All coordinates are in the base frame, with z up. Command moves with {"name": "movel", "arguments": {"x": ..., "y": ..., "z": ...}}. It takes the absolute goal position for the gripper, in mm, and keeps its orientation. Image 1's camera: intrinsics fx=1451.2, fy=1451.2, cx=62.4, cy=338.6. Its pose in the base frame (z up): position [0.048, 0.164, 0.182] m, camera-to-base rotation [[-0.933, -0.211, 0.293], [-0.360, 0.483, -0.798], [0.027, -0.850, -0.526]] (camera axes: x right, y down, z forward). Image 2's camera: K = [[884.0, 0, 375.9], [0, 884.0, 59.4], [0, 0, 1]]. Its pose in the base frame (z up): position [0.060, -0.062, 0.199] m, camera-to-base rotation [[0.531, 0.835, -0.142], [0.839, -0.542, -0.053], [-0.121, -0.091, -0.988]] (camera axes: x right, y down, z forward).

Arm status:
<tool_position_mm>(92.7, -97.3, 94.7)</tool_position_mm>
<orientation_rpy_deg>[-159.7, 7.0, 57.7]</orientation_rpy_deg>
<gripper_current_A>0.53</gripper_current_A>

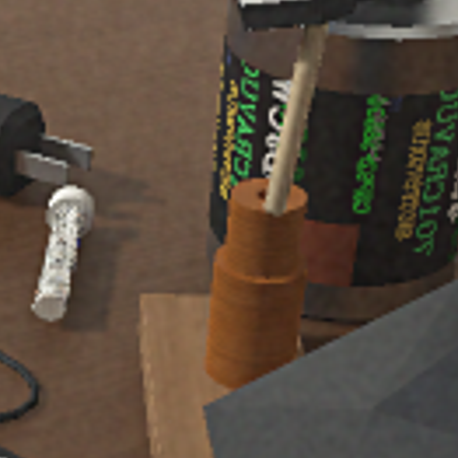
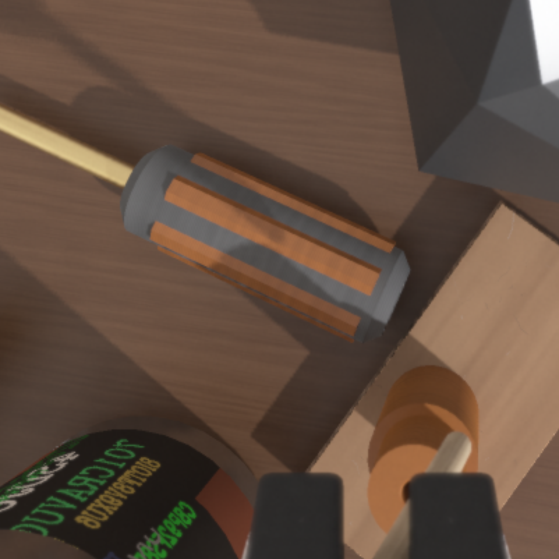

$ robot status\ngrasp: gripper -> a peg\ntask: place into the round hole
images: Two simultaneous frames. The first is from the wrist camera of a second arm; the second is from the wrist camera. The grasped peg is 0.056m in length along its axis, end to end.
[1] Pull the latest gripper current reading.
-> 0.53 A
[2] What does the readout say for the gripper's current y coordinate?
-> -97.3 mm
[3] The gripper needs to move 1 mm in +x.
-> {"name": "movel", "arguments": {"x": 93.7, "y": -97.3, "z": 94.7}}
